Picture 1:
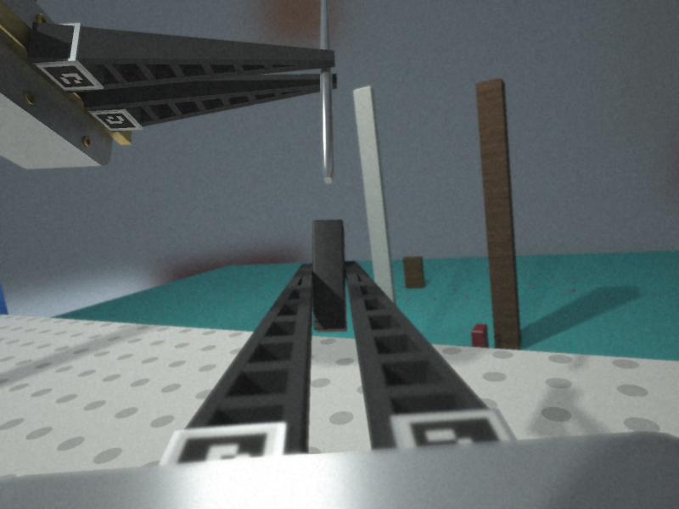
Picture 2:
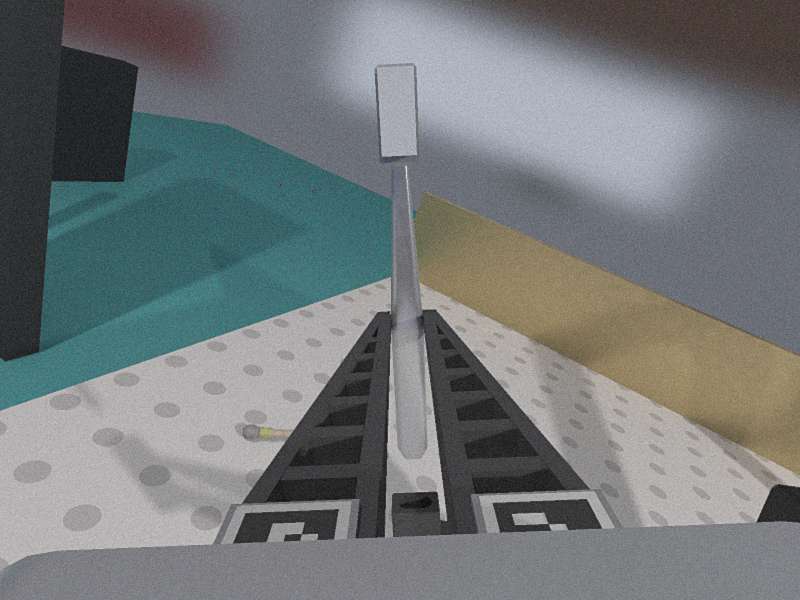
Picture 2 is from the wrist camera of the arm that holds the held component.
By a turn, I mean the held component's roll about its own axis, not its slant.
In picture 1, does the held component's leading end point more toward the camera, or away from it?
toward

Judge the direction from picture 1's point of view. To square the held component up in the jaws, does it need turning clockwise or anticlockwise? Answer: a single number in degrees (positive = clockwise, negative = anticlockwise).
0

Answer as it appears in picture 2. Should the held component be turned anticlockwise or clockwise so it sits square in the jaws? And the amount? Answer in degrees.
0°
